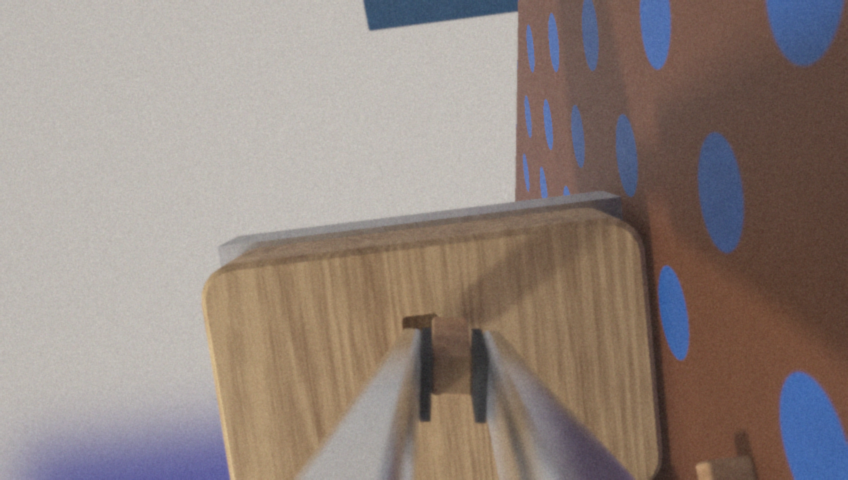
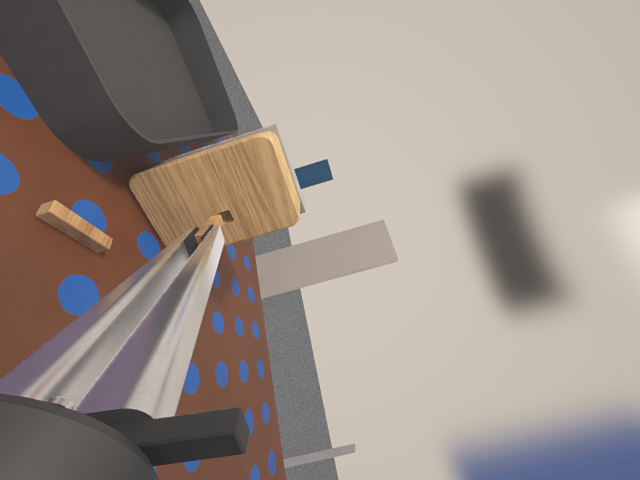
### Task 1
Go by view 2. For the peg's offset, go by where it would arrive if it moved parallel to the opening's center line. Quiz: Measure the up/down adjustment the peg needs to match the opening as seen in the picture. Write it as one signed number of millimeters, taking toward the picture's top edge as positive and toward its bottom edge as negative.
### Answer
+1.6 mm
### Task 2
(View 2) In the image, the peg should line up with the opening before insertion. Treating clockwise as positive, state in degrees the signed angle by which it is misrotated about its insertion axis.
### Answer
+8°
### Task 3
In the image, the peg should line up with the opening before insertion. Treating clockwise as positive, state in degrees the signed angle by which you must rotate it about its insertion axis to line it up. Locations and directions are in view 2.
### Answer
-8°
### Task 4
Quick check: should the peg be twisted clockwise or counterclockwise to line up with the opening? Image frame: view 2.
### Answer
counterclockwise
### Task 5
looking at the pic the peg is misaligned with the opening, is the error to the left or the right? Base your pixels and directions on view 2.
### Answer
to the left
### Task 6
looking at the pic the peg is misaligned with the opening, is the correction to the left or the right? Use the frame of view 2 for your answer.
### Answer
to the right
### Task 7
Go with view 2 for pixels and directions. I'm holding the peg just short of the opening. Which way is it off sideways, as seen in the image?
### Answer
Left.
